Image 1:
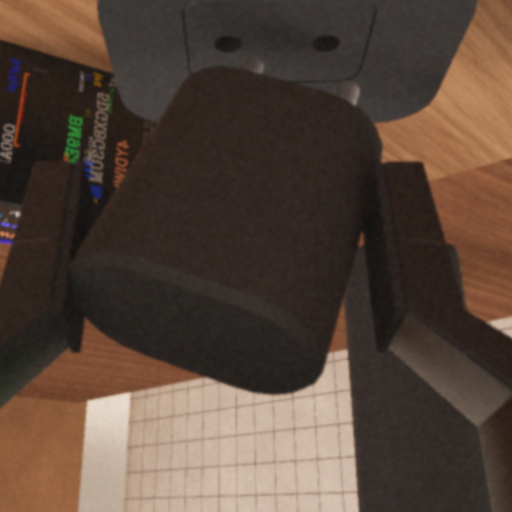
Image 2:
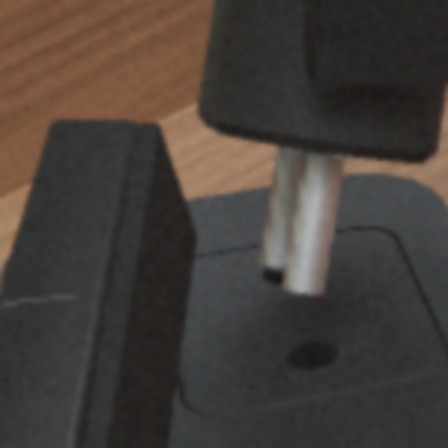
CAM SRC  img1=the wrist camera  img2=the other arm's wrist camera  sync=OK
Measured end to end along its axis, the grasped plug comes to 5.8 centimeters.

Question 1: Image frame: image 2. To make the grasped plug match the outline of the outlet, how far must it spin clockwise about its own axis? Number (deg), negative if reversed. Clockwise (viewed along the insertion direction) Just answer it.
-1
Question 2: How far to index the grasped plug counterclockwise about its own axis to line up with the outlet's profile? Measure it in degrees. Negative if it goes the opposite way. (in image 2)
1
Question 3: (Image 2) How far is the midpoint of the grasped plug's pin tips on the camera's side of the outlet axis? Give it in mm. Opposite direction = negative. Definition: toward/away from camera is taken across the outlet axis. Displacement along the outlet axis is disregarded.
4
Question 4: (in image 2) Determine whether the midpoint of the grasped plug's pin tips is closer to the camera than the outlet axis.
Yes
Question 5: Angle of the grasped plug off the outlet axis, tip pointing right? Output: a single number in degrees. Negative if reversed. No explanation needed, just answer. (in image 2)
-15
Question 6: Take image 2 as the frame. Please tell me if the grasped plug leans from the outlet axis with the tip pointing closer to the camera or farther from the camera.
Closer
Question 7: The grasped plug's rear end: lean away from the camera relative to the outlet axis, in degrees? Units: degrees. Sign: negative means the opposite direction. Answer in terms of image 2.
22
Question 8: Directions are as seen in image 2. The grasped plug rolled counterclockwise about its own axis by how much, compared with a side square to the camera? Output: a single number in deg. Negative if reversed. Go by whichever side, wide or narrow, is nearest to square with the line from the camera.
10
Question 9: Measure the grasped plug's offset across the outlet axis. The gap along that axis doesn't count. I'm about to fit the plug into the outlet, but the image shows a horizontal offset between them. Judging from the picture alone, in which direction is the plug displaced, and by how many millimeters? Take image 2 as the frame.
Left, 1 mm.
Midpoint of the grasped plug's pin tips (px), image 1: (300, 75)
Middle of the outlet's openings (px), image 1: (276, 44)
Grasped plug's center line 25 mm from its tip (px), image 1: (261, 164)
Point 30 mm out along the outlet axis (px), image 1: (282, 185)
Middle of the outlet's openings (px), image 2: (298, 312)
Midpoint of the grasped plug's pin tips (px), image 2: (289, 281)
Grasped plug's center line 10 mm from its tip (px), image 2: (303, 190)
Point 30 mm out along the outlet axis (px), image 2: (271, 67)
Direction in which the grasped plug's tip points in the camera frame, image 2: [-0.15, 0.99, -0.05]
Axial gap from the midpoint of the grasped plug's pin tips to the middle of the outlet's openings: 7 mm
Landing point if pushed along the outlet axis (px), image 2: (295, 333)
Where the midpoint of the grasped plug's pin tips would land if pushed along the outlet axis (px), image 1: (298, 47)
